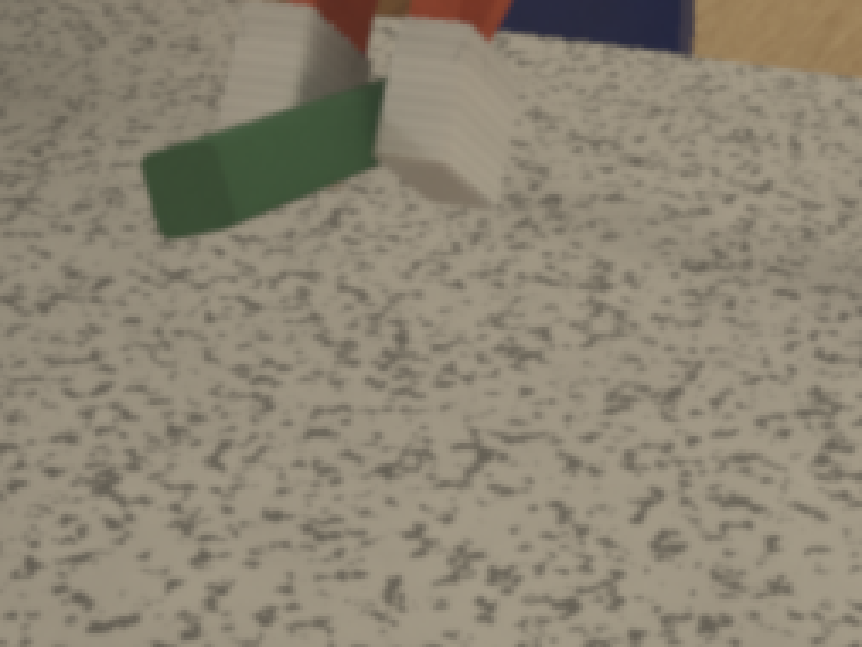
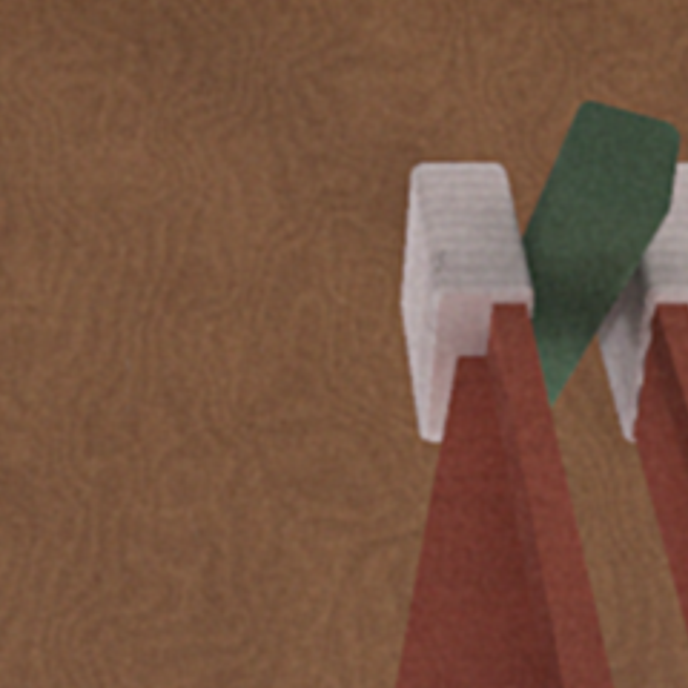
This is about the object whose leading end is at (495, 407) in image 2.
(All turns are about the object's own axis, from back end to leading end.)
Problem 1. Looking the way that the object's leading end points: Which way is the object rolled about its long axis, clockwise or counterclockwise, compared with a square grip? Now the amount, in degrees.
17 degrees clockwise
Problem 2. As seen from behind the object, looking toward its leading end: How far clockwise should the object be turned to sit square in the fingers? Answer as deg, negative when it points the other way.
-17
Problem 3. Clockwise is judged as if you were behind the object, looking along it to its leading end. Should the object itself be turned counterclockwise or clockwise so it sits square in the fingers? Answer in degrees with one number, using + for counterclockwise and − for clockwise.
17
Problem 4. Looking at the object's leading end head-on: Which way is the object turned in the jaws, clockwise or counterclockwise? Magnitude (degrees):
17 degrees counterclockwise
